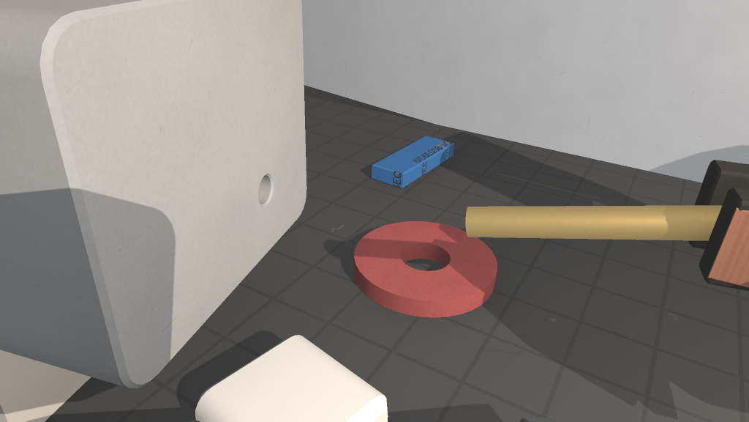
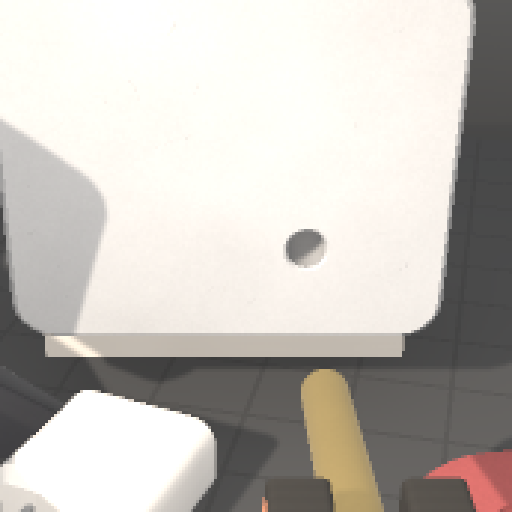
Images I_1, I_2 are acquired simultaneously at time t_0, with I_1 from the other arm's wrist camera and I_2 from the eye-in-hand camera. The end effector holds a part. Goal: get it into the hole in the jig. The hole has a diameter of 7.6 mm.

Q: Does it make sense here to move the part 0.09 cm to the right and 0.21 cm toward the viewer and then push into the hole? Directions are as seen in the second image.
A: Not yet. That move goes the wrong way. Tilt the part's tail end 11° away from the viewer, pivoting on its tip. Move the part 0.09 cm to the right and 0.21 cm away from the viewer. Then guide it straight in.
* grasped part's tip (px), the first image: (468,221)
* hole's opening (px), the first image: (266,190)
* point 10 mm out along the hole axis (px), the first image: (301,196)
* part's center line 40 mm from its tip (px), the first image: (662,222)
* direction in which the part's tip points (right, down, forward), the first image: [-0.94, 0.00, 0.34]
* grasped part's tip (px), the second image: (324,391)
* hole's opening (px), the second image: (306,250)
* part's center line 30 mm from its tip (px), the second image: (344,479)
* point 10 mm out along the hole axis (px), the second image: (310,274)
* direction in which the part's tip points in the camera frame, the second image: [0.01, -0.34, 0.94]
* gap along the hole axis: 5.26 cm
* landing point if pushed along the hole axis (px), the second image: (300,241)
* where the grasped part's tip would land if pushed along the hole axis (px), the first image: (263,185)
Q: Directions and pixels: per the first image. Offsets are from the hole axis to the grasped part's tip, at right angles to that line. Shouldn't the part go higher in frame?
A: No
